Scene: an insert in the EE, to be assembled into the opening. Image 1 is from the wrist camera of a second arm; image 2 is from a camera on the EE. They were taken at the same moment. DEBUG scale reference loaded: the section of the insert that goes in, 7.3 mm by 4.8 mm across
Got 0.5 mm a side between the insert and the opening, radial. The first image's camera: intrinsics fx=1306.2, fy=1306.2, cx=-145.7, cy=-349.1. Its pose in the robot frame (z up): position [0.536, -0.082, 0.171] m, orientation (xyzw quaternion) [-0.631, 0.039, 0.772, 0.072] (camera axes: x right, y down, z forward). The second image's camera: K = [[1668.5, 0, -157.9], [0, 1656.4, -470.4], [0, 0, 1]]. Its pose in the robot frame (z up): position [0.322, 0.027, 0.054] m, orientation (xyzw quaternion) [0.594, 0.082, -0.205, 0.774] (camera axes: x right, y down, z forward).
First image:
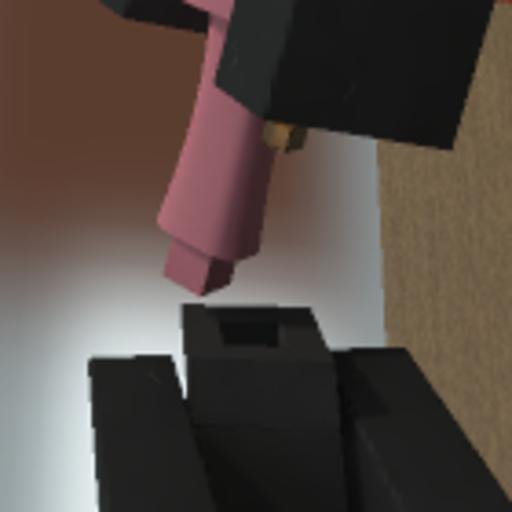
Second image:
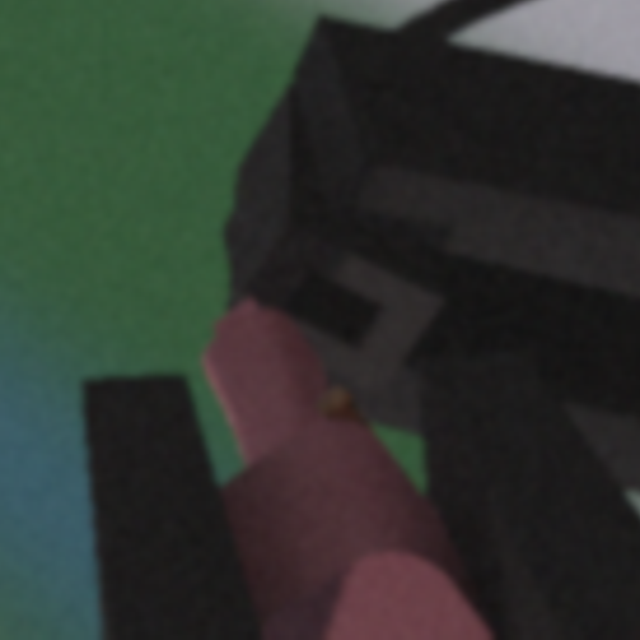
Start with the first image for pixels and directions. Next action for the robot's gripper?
Swing the insert's back end 18 deg left and 5 deg away from the camera, pivoting on its leading end. Twist it 30 deg counterclockwise, as seen from its back end. Move the insert 5.5 mm right and 6.0 mm toward the camera. Then push it straight in.
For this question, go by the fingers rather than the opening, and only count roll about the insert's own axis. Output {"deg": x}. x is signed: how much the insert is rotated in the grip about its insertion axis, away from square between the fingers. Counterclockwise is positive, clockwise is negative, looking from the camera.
{"deg": 32}
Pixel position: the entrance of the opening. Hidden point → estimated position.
(252, 330)
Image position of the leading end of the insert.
(196, 281)
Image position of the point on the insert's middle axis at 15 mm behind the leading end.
(229, 152)
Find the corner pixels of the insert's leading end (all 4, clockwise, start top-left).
(162, 276), (192, 264), (230, 285), (200, 298)
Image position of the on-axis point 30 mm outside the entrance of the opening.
(228, 41)
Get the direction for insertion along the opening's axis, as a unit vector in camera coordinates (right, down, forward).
[0.04, 0.98, -0.17]
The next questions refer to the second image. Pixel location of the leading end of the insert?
(252, 337)
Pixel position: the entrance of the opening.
(333, 309)
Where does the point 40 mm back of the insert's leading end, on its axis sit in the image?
(356, 614)
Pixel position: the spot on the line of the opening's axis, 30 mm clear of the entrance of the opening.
(338, 563)
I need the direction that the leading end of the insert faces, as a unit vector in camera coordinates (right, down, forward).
[0.04, -0.06, 1.00]
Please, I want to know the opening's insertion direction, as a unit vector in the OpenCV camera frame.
[0.26, -0.30, 0.92]
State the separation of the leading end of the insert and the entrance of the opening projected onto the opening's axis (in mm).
3.1 mm
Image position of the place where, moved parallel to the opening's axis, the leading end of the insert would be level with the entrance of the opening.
(253, 315)
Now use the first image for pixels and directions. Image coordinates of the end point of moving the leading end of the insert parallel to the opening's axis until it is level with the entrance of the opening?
(198, 310)
